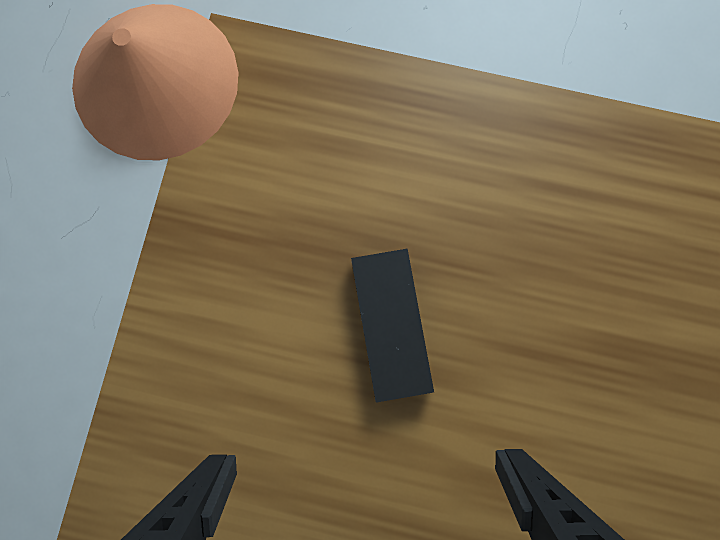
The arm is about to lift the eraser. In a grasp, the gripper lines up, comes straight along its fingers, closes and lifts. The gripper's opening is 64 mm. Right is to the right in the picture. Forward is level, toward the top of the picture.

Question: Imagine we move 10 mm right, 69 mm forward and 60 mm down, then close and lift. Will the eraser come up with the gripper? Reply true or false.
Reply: false

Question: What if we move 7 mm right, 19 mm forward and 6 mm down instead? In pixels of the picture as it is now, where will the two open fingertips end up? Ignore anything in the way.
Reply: (269, 385) and (511, 380)
